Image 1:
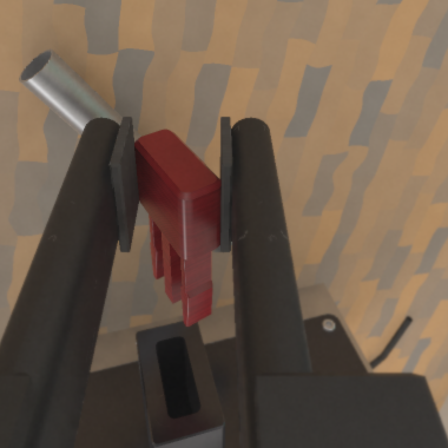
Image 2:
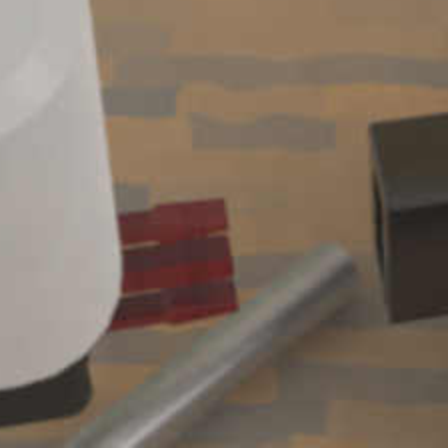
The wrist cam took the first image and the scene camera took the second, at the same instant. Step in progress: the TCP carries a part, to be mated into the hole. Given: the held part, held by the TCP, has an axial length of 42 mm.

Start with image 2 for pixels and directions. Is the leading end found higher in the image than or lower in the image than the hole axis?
Lower

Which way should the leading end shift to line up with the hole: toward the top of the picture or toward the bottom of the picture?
Up

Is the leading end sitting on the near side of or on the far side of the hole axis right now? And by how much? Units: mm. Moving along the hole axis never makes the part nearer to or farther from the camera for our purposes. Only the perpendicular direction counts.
Far side, 6.3 mm

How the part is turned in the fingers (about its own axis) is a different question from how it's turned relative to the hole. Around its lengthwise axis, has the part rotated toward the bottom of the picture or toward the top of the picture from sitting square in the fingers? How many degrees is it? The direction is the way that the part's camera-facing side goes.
Up, 32 deg

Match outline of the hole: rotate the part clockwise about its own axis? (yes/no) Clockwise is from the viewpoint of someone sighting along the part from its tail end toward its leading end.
Yes

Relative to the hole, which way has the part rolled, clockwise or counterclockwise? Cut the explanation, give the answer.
Counterclockwise
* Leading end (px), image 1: (181, 293)
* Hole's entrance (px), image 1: (176, 374)
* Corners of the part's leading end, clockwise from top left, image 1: (153, 274), (176, 263), (212, 313), (187, 327)
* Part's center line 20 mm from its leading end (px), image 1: (178, 234)
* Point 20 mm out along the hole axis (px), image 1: (174, 325)
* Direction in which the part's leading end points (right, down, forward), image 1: [0.00, 0.87, 0.50]
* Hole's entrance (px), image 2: (379, 225)
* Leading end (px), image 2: (231, 254)
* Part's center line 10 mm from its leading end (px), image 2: (169, 264)
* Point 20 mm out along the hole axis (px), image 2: (254, 244)
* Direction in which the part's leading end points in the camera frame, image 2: [0.98, -0.13, 0.15]
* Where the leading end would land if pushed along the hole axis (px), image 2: (376, 232)
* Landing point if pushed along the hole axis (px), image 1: (183, 352)
